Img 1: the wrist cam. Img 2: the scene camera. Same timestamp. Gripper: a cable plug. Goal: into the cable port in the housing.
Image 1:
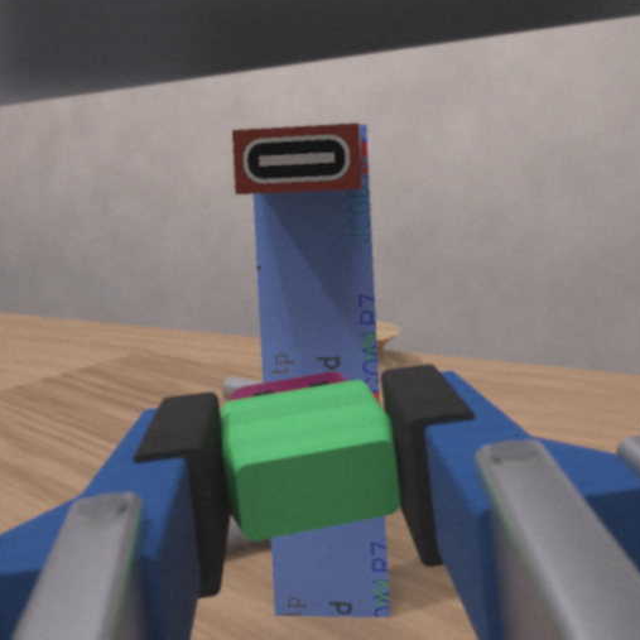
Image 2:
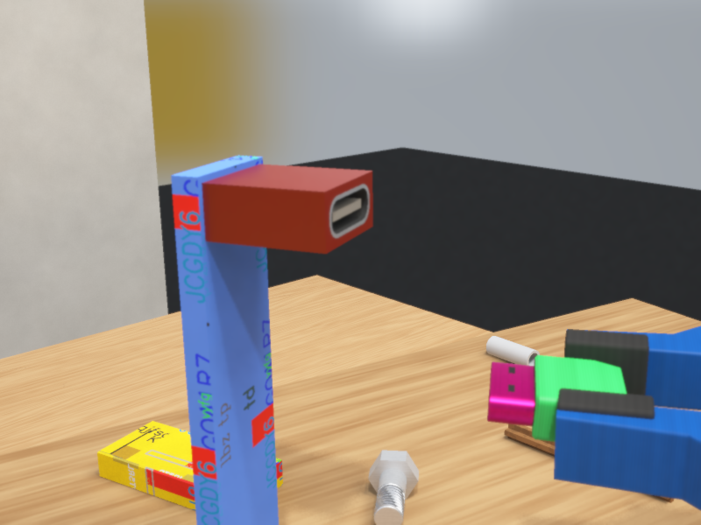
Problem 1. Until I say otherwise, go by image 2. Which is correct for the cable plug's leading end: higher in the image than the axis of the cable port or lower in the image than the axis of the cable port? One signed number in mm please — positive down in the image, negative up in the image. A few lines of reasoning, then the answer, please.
Leading end at (489, 390), cable port at (350, 210)
Gap along the axis ≈ 35.0 mm
Pushed straight in, it lands at (354, 368)
Its miss has a component of 156.9 px down in the image
Scale that way ≈ 4.06 px/mm
Offset = 156.9 / 4.06 = 38.6 mm
=> 38.6

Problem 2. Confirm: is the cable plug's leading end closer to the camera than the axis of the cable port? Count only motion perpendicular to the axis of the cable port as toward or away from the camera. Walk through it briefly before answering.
Leading end at (489, 390), cable port at (350, 210)
Gap along the axis ≈ 35.0 mm
Pushed straight in, it lands at (354, 368)
Its miss has a component of 22.7 px farther from the camera
Scale that way ≈ 1.57 px/mm
Offset = 22.7 / 1.57 = 14.5 mm
=> no

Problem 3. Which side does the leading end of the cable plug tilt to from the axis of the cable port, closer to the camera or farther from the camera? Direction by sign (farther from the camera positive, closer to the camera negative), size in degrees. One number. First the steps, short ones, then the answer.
If it were straight, the cable plug would be seen about 77° from end-on
It's seen about 91° from end-on
Its back end leans 91 - 77 = 14° farther from the camera, so its leading end points closer to the camera
=> -14

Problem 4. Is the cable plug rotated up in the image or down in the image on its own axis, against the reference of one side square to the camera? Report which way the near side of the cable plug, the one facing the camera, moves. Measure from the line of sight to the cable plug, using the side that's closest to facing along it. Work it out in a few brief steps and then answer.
Across its leading end, its midline runs from (488, 404) to (490, 376)
Square to the camera, that would run from (488, 406) to (490, 375)
So it's rolled about 28° down in the image
=> down

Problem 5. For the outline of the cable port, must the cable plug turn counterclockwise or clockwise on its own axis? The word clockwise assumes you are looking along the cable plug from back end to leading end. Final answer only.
clockwise

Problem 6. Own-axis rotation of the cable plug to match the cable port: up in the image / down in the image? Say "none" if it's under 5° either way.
none

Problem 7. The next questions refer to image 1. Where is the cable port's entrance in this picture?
(296, 159)

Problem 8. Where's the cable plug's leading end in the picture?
(289, 399)

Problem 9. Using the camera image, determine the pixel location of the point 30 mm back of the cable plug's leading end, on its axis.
(319, 488)

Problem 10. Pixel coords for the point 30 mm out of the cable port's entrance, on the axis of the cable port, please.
(277, 157)

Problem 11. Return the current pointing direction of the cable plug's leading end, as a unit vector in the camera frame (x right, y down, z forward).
[-0.14, -0.07, 0.99]

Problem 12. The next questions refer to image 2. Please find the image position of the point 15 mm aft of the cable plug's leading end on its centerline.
(554, 397)

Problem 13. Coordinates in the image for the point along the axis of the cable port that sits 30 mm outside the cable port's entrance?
(471, 220)

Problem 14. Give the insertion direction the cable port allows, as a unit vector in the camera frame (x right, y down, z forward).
[-0.91, -0.10, 0.40]

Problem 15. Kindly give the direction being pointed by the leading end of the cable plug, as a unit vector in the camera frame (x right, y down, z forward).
[-0.98, -0.08, 0.17]

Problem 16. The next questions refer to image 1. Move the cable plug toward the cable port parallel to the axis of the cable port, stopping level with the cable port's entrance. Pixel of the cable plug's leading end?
(308, 345)

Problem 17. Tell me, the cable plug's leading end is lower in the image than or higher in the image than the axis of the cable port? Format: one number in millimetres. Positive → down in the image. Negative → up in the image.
41.2
